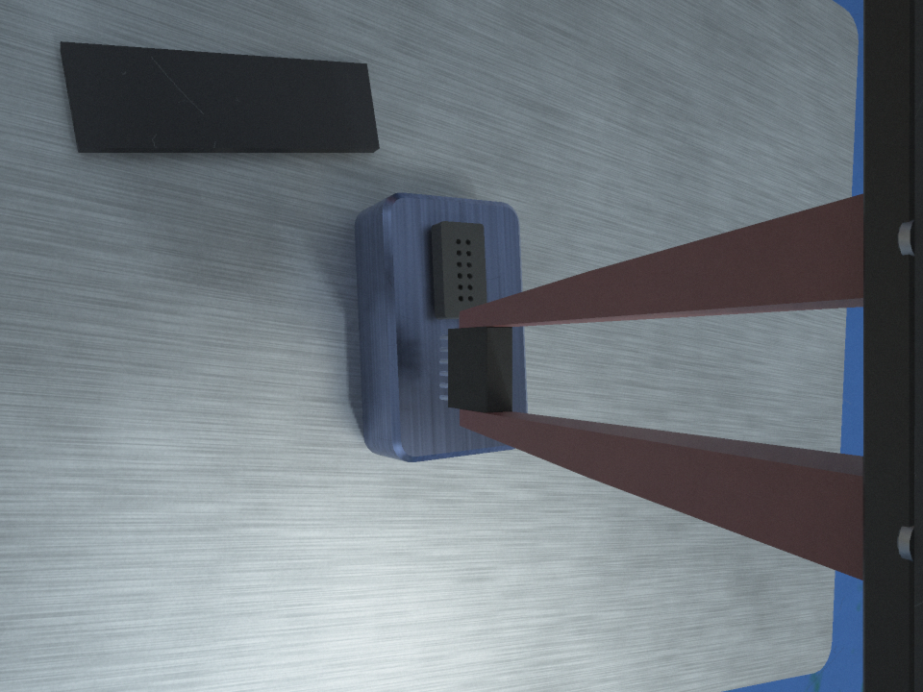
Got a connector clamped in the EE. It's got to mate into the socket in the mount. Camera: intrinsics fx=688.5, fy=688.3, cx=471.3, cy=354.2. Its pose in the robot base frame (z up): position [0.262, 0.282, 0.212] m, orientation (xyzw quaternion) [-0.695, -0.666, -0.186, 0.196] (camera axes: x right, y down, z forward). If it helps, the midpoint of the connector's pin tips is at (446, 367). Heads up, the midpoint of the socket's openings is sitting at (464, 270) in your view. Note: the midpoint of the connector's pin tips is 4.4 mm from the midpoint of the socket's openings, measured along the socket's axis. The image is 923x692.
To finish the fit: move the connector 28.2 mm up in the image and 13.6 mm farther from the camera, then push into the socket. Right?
No. Swing the connector's rear end 3° farther from the camera, pivoting on its tip. Then make that move, and slide it straight in.

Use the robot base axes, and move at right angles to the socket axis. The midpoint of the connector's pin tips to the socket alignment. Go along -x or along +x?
-x

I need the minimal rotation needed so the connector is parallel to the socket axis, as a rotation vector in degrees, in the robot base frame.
[-2, -1, 0]

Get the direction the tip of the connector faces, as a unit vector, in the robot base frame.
[-0.03, 0.04, -1.00]

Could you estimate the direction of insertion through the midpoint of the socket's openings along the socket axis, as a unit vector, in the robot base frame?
[0.00, 0.00, -1.00]
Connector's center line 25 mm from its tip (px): (489, 369)
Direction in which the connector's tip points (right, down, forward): [-0.49, 0.00, 0.87]
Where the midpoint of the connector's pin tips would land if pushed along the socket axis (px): (439, 367)
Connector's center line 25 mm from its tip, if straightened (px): (493, 366)
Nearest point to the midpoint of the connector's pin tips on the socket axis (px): (472, 268)
